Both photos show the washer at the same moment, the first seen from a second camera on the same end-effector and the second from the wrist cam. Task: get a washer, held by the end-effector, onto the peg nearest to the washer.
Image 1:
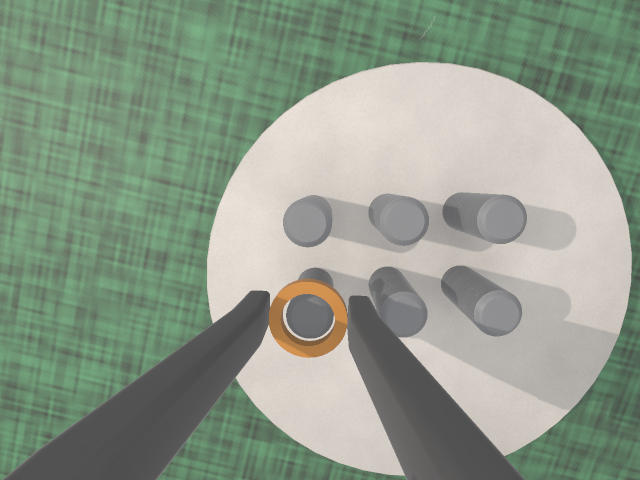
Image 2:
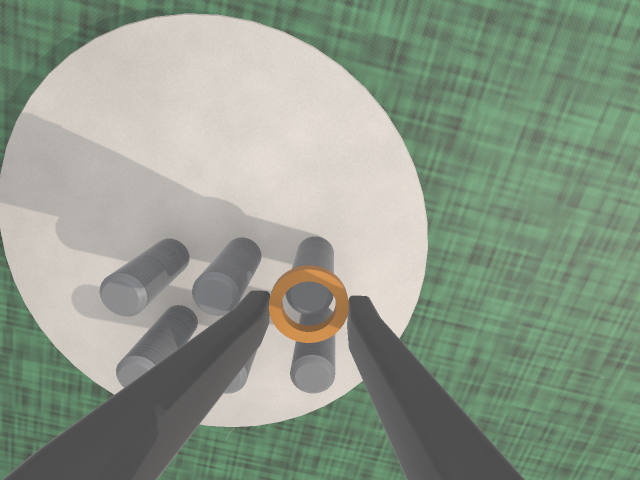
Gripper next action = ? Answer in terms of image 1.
Tilt the washer's rear end 2° right, pivoting on its leading end. Shift the washer 1.3 mm to the far side. Then guide it straight on.
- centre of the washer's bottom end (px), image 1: (309, 315)
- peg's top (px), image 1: (309, 317)
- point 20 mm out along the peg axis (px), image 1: (305, 341)
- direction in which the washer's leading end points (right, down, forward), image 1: [0.06, -0.15, 0.99]
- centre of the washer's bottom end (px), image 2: (309, 301)
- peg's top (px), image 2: (309, 295)
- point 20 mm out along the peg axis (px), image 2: (304, 325)
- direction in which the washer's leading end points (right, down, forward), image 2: [-0.02, -0.27, 0.96]
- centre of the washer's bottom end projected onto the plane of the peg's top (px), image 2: (309, 299)
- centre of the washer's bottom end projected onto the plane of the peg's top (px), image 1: (309, 314)
